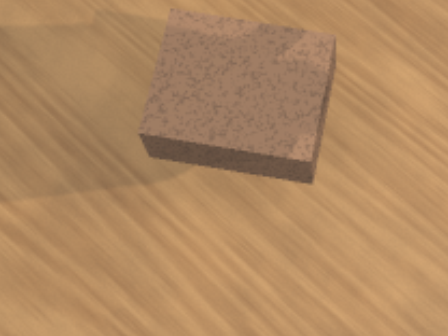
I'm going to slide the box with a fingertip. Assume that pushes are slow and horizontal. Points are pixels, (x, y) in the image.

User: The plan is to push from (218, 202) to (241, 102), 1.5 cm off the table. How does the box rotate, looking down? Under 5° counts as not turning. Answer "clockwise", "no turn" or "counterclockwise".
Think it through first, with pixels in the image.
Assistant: In the image, it goes mostly up.
The center of mass is at (241, 96).
The push's line passes through the center of mass.
Pushing up, through the center of mass, slides it with almost no turn.
Answer: no turn
